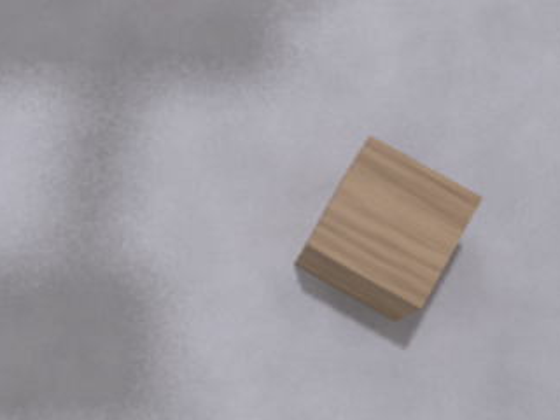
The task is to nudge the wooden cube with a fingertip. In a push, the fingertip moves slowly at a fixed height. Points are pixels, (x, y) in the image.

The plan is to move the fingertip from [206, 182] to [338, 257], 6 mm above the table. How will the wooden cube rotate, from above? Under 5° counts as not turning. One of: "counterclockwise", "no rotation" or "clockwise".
counterclockwise

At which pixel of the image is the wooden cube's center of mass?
[383, 232]
